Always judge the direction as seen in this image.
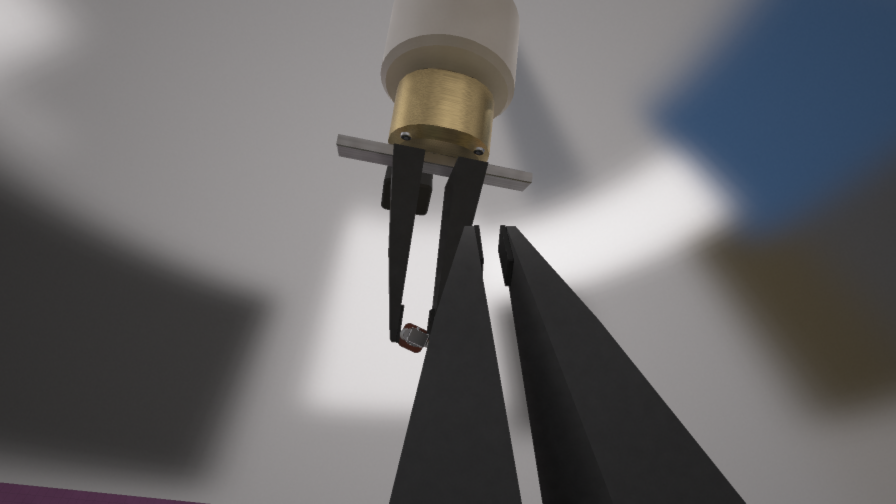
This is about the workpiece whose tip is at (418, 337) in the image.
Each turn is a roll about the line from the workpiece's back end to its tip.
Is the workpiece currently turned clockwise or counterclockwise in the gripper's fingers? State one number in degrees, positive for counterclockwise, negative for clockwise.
-17
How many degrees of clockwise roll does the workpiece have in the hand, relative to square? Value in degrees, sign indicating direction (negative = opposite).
17
